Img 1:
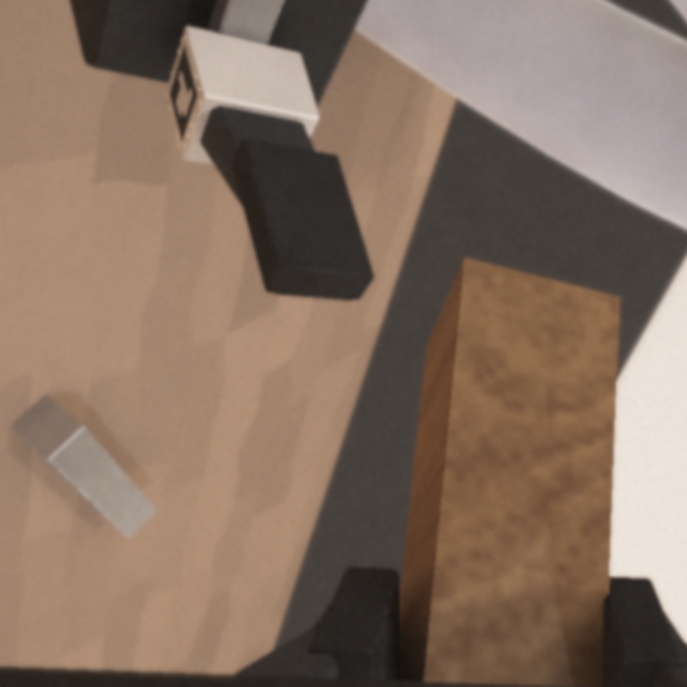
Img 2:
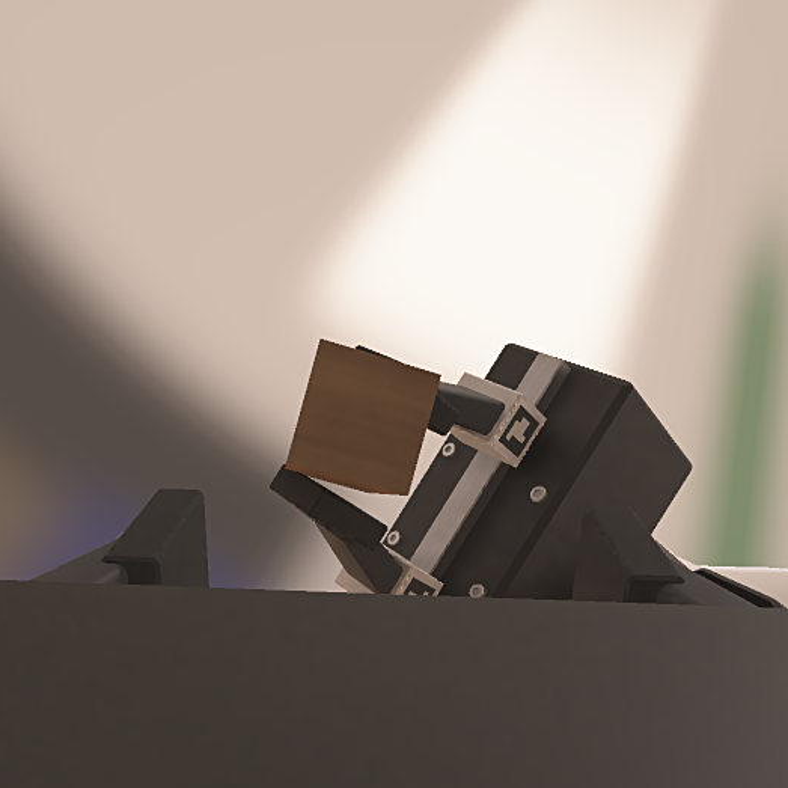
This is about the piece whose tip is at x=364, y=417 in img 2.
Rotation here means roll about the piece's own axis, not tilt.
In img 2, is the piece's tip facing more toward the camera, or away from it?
Toward

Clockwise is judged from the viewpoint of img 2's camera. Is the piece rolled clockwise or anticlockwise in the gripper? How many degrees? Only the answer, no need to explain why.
Anticlockwise, 16 degrees
